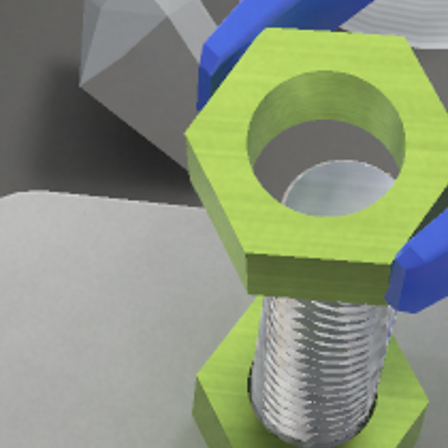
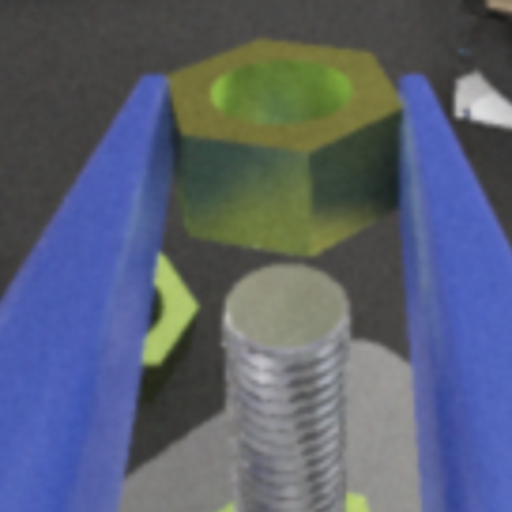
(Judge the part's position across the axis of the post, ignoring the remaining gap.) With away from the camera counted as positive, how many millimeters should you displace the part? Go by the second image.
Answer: -5.1 mm
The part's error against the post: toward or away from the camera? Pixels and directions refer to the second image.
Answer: Away
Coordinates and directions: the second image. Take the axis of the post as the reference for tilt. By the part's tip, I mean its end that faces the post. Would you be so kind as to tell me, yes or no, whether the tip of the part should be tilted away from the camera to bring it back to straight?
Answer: Yes
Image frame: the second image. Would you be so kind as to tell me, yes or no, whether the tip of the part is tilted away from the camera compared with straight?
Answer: No
